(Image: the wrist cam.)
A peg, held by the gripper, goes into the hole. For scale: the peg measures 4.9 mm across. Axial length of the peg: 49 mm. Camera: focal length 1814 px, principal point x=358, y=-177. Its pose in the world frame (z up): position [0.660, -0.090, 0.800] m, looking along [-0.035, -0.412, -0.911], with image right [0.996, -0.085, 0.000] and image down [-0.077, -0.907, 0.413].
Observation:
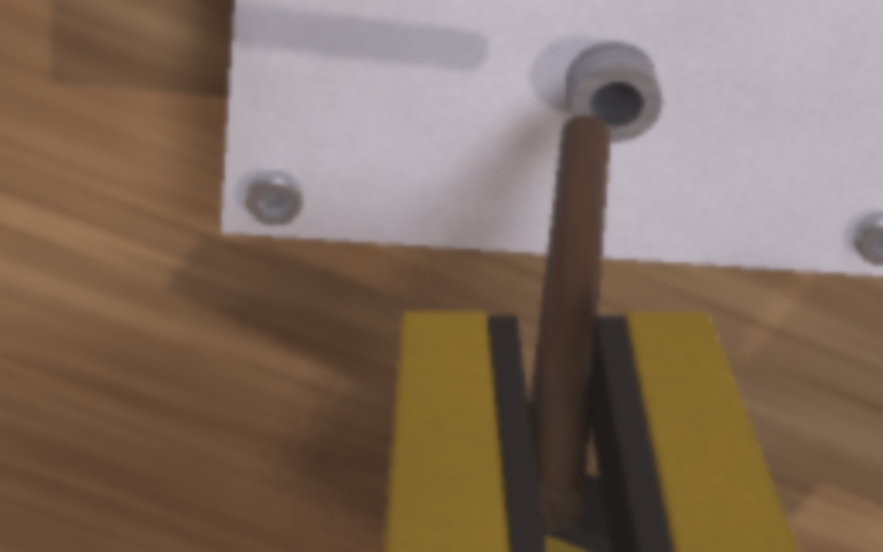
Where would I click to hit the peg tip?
x=585, y=136
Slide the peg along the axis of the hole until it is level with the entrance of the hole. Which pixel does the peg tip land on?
x=576, y=89
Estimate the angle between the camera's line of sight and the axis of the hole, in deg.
34°
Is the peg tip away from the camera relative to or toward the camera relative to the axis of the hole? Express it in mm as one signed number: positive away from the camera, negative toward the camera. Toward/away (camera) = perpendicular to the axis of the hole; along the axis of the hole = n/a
-3
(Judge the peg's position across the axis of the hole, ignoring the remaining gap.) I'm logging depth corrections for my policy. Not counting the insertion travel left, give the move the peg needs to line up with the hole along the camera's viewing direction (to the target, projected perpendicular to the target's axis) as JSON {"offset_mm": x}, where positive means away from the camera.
{"offset_mm": 3}
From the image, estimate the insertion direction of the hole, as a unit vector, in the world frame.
[0.00, 0.00, -1.00]
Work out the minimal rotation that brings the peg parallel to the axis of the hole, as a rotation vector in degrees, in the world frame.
[1, 9, 0]
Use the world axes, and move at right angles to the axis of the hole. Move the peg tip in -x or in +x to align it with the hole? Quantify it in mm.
+x, 4 mm
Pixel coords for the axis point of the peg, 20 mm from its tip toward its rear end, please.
x=573, y=263
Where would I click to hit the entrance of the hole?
x=616, y=104
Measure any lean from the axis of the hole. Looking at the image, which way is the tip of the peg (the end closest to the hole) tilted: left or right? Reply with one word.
right
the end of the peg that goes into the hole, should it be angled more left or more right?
left
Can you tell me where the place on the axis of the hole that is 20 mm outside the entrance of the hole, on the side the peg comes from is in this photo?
x=644, y=224
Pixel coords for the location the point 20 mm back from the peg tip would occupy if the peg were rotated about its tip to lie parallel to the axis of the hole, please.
x=612, y=266
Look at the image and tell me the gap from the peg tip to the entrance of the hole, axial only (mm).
8 mm
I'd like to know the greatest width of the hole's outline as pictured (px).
54 px
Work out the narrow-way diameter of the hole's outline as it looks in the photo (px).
45 px
